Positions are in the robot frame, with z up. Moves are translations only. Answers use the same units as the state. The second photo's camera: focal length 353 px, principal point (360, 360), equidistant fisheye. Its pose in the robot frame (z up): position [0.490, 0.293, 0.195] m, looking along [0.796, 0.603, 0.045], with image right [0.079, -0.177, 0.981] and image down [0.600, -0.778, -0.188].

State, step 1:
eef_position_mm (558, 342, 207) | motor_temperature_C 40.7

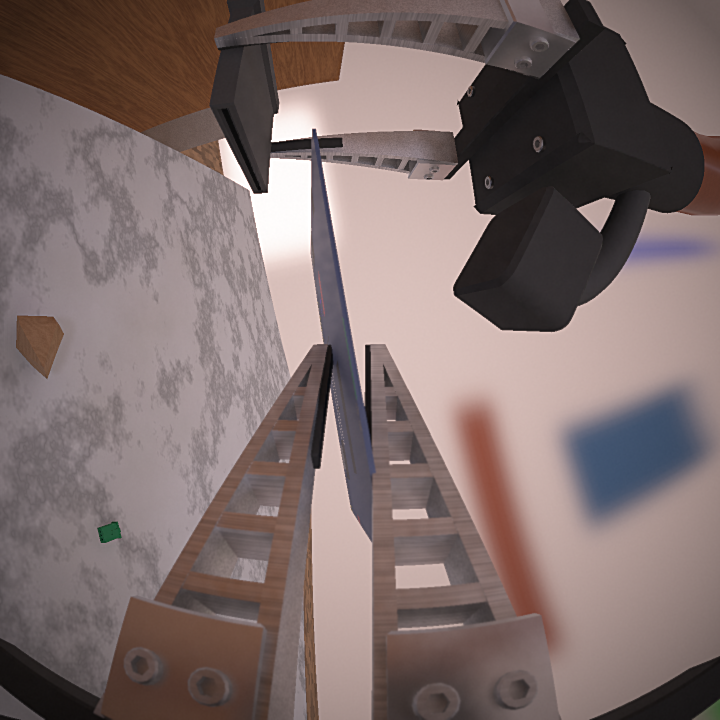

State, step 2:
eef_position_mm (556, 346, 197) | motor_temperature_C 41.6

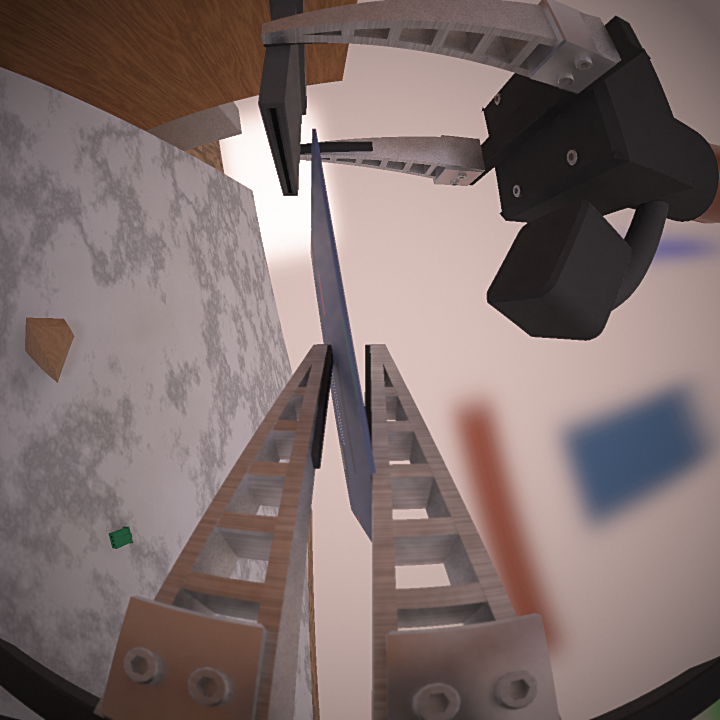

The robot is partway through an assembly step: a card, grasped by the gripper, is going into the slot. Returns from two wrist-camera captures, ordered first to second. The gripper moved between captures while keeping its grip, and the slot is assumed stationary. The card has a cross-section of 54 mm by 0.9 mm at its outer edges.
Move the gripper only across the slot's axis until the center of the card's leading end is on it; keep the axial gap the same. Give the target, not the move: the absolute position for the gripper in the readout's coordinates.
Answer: (552, 344, 189)
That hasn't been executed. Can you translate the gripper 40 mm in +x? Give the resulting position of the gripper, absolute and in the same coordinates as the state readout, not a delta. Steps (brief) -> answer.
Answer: Now at (556, 346, 197)
Move by (40, 0, 0)
x: 556 + 40 = 596
y: 346 + 0 = 346
z: 197 + 0 = 197
=> (596, 346, 197)
